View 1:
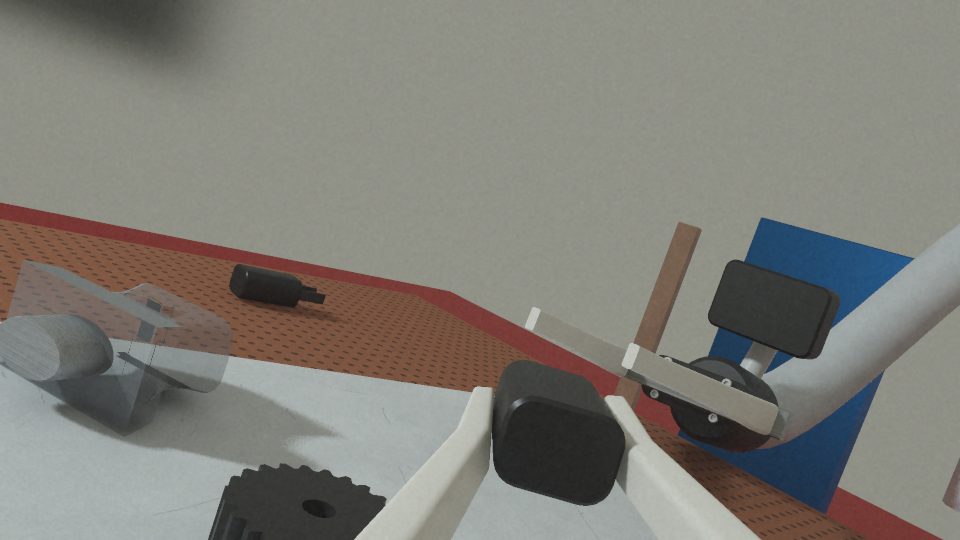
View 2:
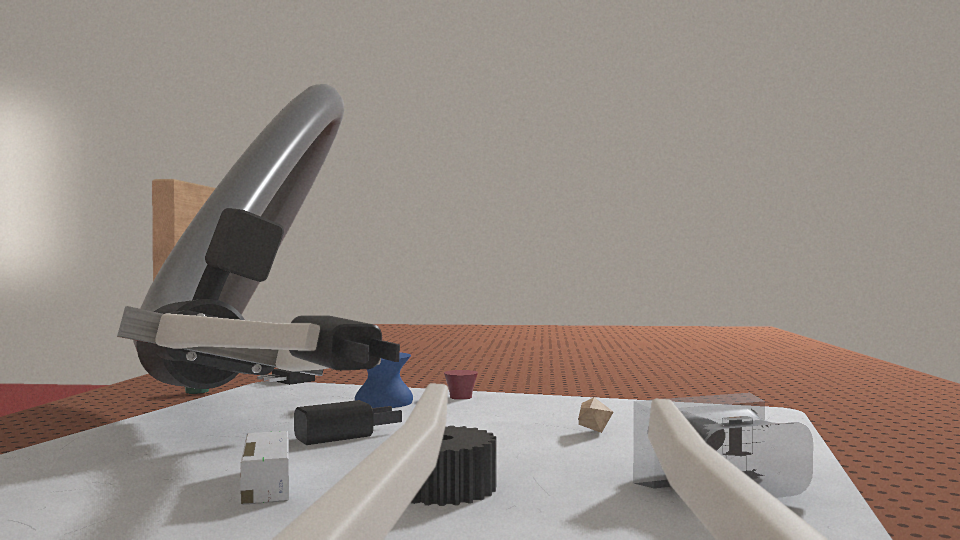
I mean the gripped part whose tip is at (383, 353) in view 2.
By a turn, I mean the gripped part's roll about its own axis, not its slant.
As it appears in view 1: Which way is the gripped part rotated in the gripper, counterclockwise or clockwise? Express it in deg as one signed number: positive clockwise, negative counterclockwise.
13
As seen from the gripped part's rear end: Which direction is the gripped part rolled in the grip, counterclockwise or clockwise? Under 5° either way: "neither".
clockwise
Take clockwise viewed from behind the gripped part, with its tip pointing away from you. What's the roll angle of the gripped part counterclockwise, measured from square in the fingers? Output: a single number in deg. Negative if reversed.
-13
